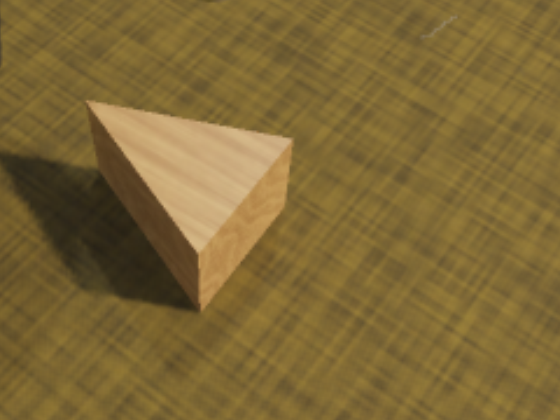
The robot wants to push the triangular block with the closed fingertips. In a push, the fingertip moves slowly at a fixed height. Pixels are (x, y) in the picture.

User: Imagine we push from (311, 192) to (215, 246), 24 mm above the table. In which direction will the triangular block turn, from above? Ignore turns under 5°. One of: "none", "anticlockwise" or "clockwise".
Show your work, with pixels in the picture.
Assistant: In the picture, it goes mostly left.
The center of mass is at (192, 196). Projected to the push's height, it's at (191, 175).
The push's line passes below the center of mass.
Pushing left, below the center of mass, turns it clockwise.
Answer: clockwise
